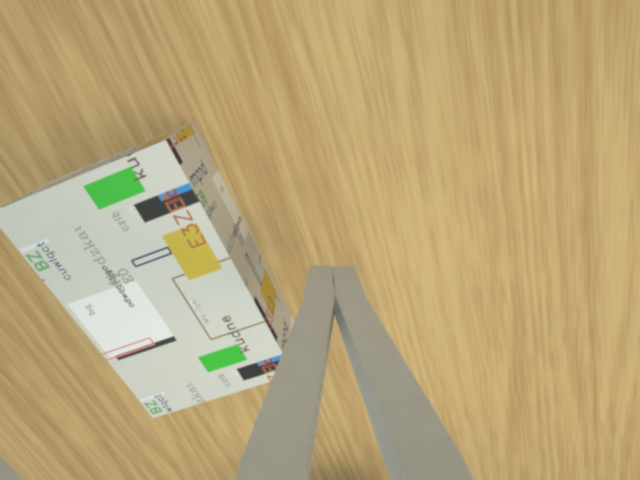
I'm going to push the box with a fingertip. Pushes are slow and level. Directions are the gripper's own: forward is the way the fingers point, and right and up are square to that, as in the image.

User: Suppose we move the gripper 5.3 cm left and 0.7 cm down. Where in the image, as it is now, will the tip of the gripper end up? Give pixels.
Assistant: [206, 289]

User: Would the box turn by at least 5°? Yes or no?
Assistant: No
